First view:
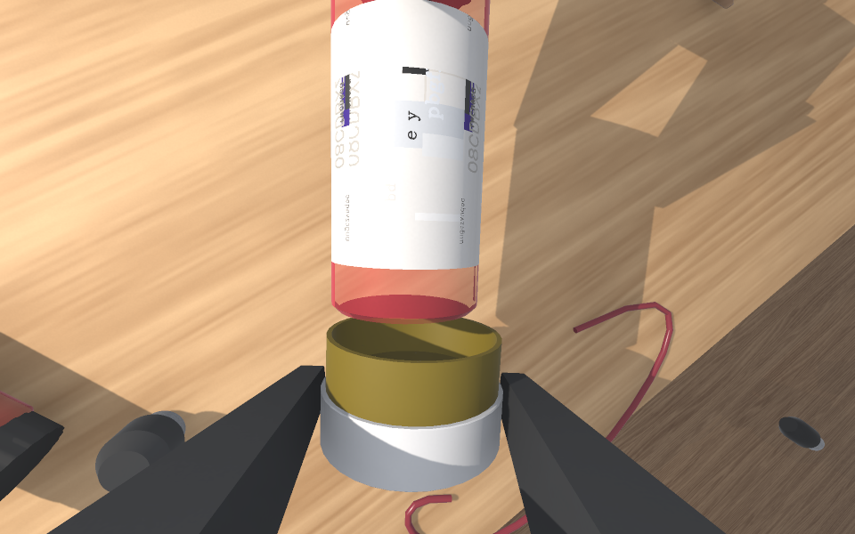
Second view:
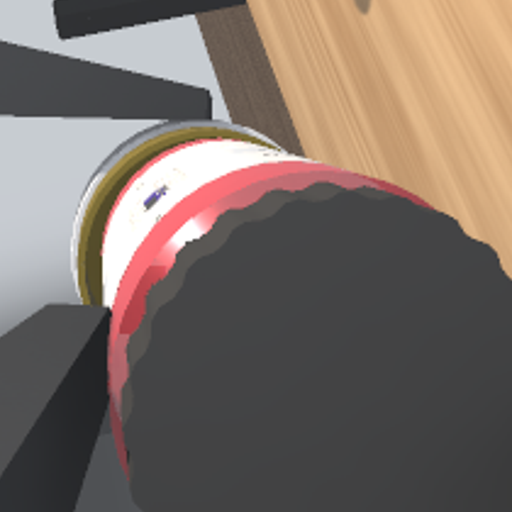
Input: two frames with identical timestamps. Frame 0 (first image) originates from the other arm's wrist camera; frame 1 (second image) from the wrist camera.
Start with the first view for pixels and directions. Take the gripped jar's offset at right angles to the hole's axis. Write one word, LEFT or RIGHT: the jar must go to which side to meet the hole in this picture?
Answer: RIGHT
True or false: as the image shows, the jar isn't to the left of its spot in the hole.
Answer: False
